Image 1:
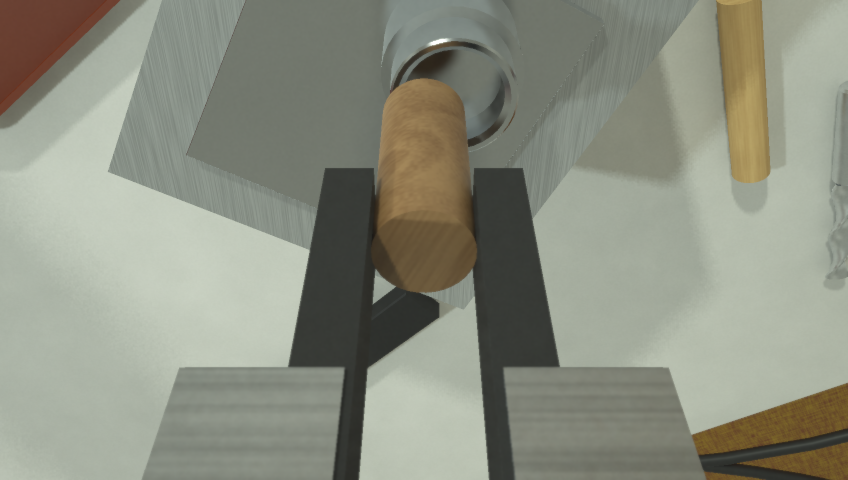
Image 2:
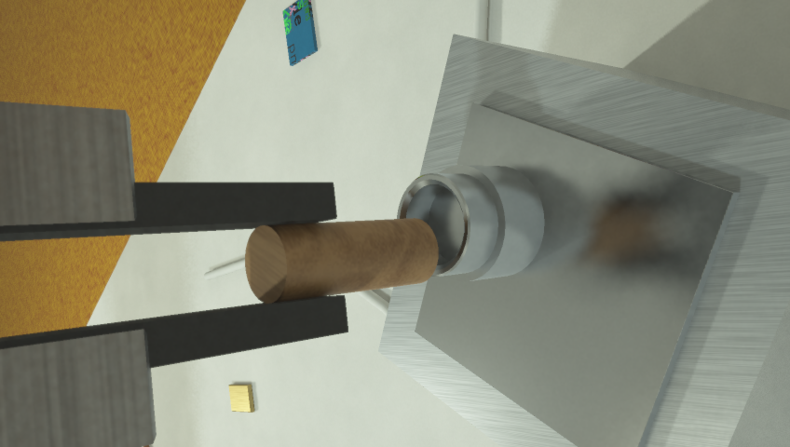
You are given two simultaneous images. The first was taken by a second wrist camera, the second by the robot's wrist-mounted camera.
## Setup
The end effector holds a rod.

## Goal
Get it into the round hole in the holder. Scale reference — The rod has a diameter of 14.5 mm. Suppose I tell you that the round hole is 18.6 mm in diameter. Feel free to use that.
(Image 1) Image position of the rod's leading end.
(423, 116)
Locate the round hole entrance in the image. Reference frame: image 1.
(454, 100)
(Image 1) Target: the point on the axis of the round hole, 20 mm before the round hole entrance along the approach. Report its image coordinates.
(458, 159)
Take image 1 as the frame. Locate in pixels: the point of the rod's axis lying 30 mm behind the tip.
(423, 217)
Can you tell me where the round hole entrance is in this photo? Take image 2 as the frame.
(430, 225)
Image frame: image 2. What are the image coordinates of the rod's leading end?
(415, 250)
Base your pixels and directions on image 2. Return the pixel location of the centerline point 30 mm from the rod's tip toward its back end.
(302, 261)
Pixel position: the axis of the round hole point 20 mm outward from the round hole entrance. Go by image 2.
(362, 229)
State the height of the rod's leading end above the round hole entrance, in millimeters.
5.7 mm
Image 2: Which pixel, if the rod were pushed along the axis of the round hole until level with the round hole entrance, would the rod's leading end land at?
(433, 249)
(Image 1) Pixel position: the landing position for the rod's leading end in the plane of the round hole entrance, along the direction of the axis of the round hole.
(423, 100)
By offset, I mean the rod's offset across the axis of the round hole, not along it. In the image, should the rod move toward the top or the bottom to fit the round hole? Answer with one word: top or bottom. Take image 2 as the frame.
top
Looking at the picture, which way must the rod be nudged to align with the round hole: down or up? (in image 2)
Up
